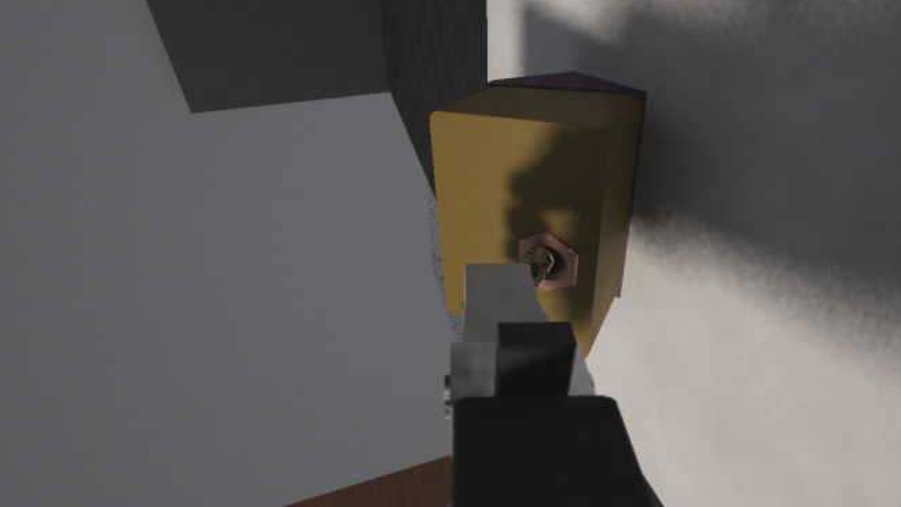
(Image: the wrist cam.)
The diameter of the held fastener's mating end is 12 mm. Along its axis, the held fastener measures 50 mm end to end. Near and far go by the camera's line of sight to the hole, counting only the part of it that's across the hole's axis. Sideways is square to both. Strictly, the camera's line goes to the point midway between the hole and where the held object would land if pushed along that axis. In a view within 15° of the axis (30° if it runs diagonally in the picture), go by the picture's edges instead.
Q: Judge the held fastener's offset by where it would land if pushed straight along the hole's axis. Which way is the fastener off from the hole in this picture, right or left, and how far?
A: Left, 3.2 mm

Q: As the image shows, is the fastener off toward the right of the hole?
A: No

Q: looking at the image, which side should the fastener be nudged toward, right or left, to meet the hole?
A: right
